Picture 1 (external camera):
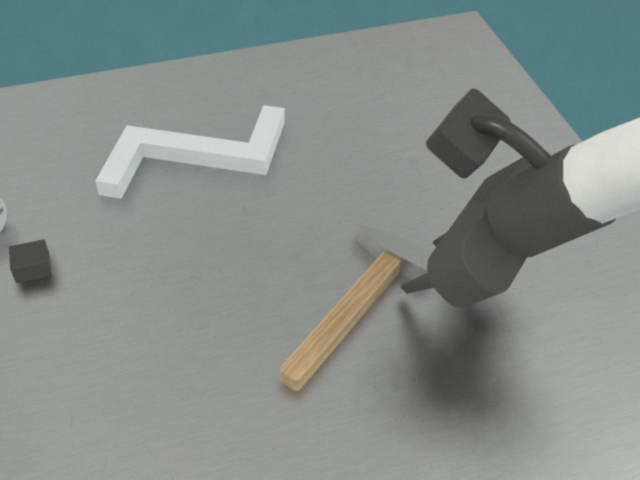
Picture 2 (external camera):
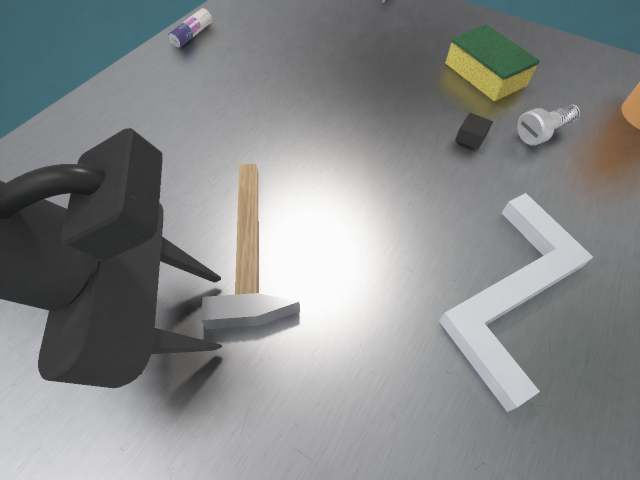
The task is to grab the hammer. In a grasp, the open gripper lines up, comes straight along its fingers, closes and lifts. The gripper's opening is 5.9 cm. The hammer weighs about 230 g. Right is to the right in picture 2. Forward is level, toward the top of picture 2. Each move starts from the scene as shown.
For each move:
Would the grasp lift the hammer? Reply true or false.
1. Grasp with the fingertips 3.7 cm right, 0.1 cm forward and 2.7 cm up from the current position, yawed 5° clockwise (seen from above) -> false
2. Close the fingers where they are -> true
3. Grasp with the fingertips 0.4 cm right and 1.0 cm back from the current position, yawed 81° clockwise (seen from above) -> false
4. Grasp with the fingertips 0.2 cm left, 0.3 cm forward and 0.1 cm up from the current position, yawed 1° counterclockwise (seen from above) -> true
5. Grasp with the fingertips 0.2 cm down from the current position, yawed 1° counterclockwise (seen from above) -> true
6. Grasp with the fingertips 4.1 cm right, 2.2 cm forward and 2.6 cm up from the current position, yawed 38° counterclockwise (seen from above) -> false
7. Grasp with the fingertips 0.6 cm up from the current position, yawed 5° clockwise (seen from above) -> true
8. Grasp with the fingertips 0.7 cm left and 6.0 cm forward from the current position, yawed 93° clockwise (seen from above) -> false
